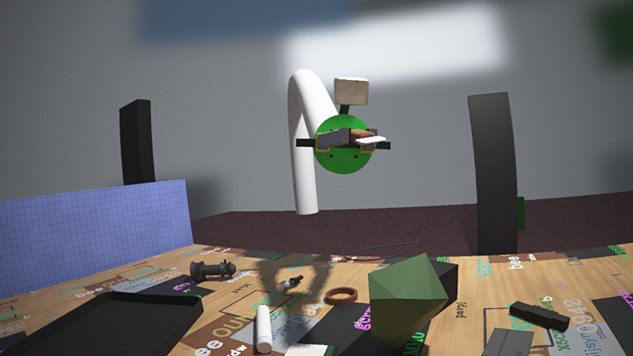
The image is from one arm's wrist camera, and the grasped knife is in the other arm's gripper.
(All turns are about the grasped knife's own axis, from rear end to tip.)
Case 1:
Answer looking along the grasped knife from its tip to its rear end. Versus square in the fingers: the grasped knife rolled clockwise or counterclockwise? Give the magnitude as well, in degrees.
11° counterclockwise
